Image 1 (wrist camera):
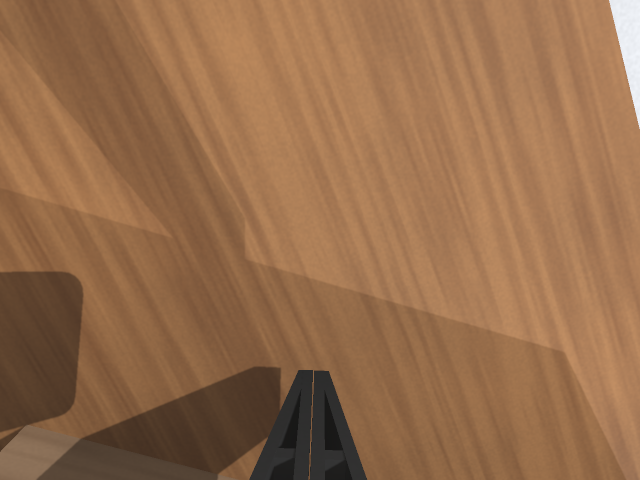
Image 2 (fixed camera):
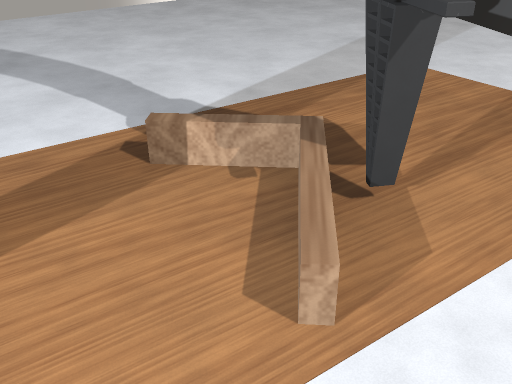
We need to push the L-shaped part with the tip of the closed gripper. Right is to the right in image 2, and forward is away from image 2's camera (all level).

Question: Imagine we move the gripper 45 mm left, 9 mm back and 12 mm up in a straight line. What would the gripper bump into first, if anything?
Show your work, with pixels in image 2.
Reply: Path of the gripper's tip: (380, 183) to (304, 173)
Height above the table: 12 mm to 24 mm
After 25 mm, a finger hits the L-shaped part at (326, 155).
Answer: The L-shaped part
